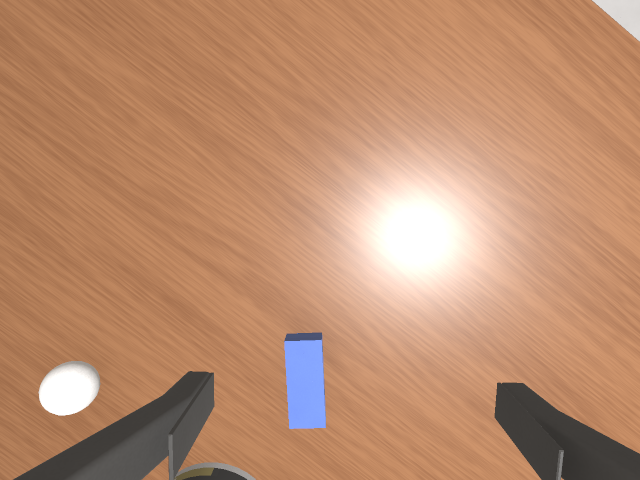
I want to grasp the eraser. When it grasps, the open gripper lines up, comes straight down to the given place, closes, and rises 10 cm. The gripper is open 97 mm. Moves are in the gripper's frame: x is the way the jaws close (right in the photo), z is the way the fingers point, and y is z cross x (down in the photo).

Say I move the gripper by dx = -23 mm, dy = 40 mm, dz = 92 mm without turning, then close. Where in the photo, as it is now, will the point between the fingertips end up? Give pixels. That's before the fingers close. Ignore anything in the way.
(304, 372)

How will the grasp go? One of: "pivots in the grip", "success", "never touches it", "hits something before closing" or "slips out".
never touches it

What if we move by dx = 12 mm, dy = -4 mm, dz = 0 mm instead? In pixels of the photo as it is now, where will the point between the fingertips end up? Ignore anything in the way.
(389, 385)

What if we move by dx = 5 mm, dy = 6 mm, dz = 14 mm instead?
(363, 389)
